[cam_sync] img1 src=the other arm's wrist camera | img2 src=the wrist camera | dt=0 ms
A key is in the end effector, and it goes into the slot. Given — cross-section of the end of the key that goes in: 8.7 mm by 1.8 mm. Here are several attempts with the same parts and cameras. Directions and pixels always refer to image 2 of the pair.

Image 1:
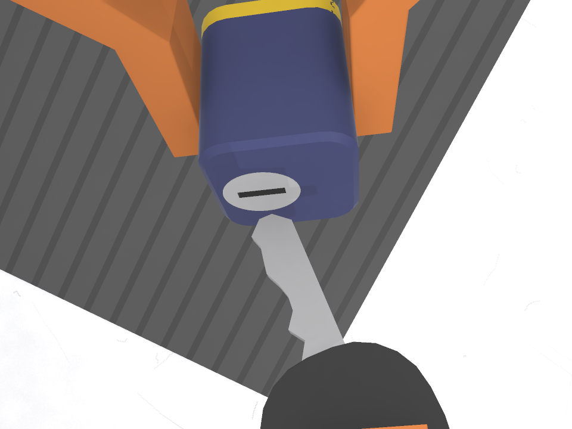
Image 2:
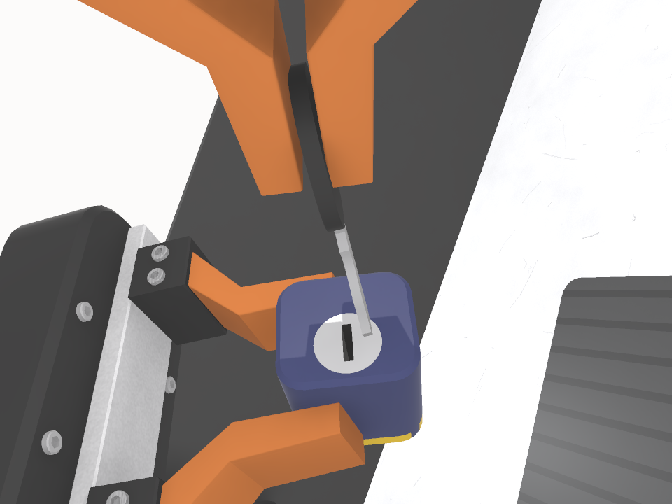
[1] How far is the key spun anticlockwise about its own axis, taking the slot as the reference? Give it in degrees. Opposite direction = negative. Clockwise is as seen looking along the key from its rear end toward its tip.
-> +4
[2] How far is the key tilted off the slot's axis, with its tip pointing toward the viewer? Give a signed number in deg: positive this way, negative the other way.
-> +18
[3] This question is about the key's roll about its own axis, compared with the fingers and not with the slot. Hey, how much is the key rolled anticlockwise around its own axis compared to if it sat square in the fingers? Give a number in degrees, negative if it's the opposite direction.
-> +3
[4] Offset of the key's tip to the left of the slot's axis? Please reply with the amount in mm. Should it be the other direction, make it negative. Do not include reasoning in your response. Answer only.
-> -4.6
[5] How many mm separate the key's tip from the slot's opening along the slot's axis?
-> 3.3 mm

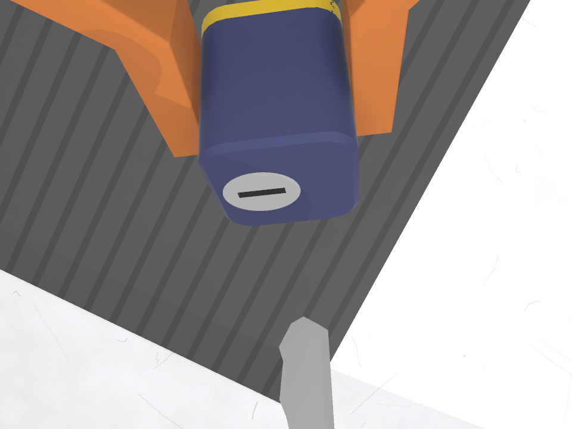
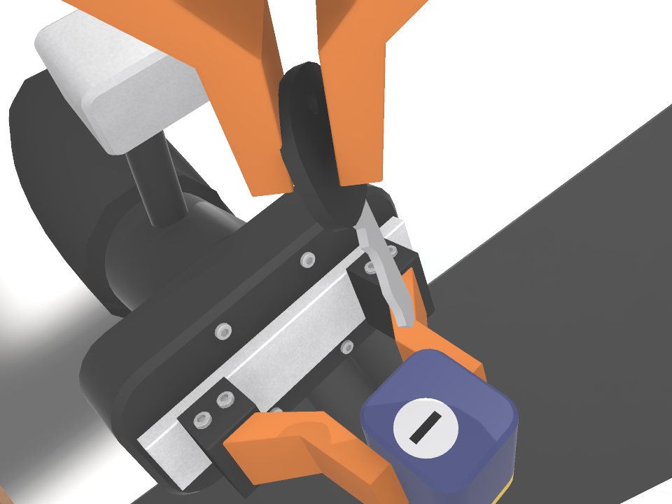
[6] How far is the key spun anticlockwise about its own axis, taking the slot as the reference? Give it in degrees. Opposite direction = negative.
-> +37
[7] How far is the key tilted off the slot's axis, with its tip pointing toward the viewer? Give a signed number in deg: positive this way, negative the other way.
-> +14
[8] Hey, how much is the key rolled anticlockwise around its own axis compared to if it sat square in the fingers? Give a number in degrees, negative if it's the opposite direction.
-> -14
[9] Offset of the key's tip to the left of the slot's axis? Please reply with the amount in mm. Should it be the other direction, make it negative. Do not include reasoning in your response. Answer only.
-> 0.0
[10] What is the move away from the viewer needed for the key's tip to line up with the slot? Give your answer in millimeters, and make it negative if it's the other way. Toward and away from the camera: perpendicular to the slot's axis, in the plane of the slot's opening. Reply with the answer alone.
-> -9.8
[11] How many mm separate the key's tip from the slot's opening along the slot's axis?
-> 27.6 mm

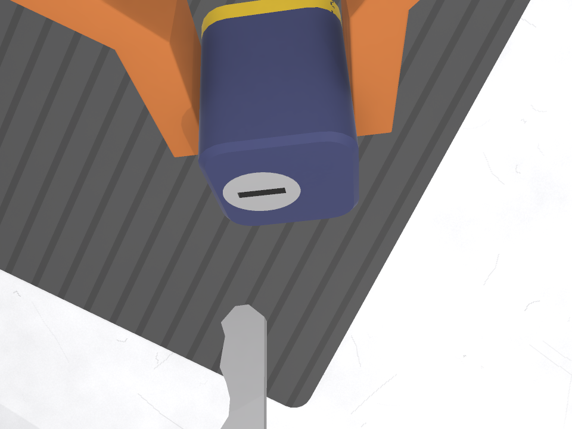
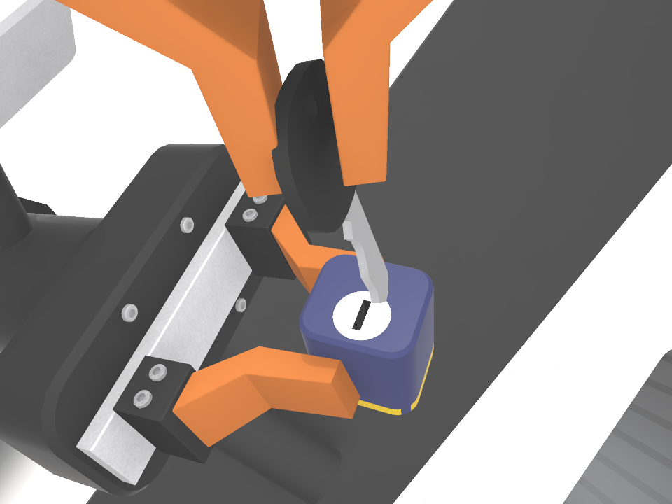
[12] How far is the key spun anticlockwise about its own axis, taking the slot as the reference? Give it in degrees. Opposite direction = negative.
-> +5
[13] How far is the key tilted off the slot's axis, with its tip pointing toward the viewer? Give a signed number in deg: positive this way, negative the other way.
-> +5
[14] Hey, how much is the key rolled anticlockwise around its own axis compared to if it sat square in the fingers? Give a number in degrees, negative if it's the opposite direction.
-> -18
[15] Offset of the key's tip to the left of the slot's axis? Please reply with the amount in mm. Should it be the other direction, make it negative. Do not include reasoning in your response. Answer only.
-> -5.6
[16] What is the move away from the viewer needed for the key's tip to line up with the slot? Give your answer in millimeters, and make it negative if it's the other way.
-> +8.8
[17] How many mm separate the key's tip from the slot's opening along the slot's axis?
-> 19.4 mm

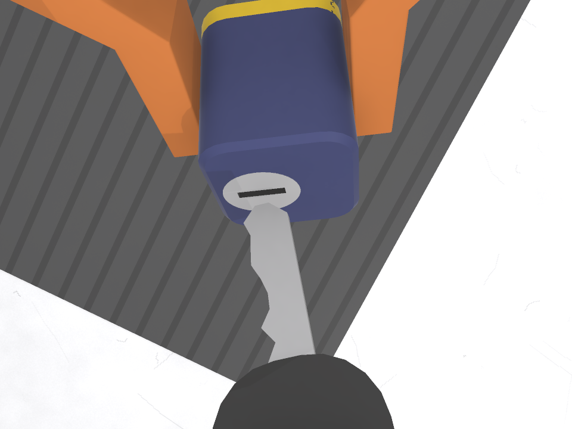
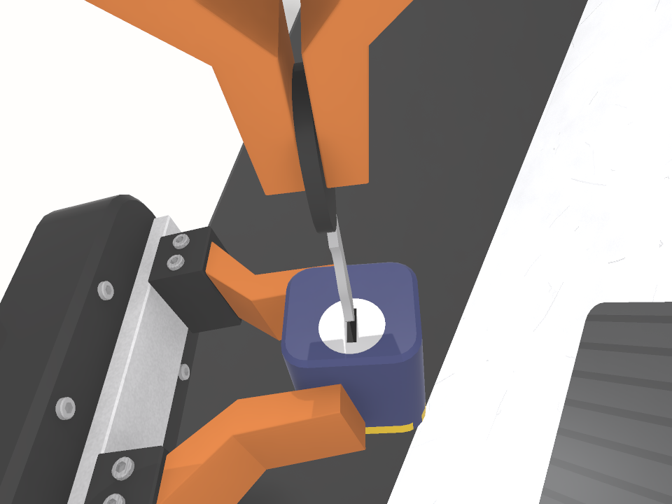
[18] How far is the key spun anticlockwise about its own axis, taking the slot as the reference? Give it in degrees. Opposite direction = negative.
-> +3
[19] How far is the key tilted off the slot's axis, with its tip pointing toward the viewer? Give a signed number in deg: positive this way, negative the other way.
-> +7
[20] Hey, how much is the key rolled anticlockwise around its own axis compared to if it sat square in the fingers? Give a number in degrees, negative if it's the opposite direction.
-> 0
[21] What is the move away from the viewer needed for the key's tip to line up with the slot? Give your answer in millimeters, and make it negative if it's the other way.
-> -0.1
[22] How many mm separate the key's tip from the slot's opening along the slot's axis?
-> 3.0 mm
